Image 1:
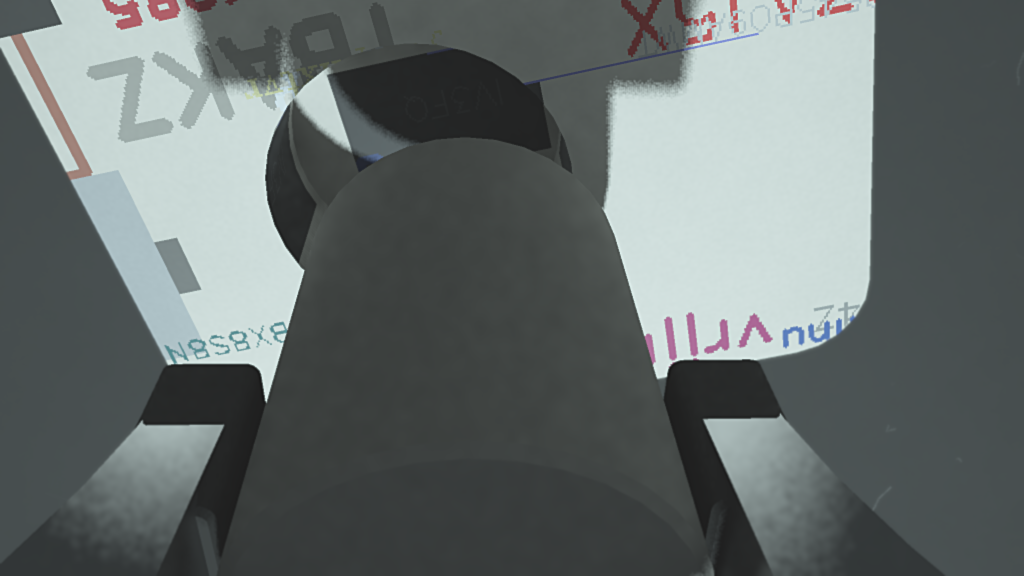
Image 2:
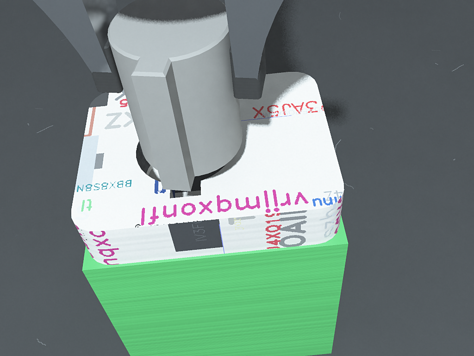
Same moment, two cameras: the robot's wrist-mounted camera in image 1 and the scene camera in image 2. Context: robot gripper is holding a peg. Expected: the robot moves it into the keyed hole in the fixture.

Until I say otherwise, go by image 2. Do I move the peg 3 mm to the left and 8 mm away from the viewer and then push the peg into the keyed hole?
No. Twist the peg 13.0° anticlockwise, as seen from its tail end. Then make that move, and slide it straight in.
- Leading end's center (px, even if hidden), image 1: [466, 278]
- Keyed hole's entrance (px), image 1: [421, 194]
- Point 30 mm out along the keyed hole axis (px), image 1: [408, 334]
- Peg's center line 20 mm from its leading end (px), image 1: [466, 383]
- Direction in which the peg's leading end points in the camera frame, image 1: [-0.05, -0.54, 0.84]
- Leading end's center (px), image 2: [192, 140]
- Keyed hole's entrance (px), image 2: [185, 146]
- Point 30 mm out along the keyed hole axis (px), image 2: [172, 85]
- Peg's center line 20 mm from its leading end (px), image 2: [184, 97]
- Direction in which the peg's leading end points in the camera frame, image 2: [0.08, 0.65, 0.75]
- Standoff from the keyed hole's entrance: 10 mm
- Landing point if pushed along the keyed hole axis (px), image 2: [195, 158]
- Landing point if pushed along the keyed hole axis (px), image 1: [465, 237]
